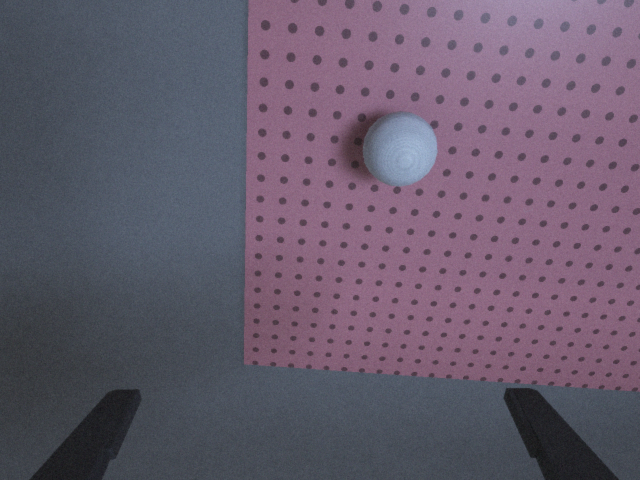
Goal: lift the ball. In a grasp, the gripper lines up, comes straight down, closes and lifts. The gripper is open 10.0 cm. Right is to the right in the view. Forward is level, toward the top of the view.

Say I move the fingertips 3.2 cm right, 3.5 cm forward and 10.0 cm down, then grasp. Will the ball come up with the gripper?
Yes

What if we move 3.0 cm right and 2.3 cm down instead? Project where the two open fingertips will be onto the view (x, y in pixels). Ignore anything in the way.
[260, 337] and [572, 335]
